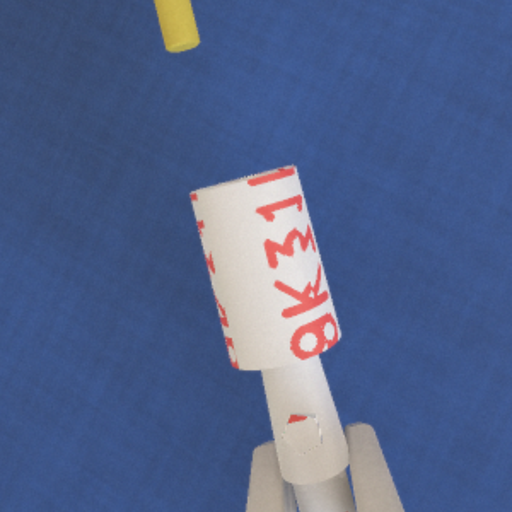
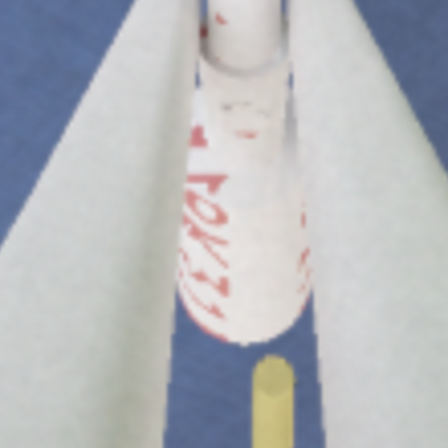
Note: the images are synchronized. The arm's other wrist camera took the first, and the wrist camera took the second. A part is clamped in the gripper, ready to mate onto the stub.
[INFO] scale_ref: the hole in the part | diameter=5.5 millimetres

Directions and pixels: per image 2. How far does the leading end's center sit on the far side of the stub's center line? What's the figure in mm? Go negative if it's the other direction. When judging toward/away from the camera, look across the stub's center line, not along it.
1

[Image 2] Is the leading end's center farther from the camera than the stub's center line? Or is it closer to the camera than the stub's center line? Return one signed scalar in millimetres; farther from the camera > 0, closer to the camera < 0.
1
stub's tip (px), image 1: (183, 47)
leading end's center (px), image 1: (242, 178)
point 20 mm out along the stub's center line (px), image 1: (217, 182)
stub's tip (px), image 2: (273, 376)
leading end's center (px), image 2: (244, 271)
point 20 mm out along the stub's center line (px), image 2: (275, 279)
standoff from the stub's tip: 20 mm
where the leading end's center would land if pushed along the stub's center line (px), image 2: (244, 370)
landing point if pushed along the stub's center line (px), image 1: (207, 41)

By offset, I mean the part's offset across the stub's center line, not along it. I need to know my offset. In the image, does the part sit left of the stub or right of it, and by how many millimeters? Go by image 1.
Right of it, 4 mm

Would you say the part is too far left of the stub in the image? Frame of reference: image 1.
No
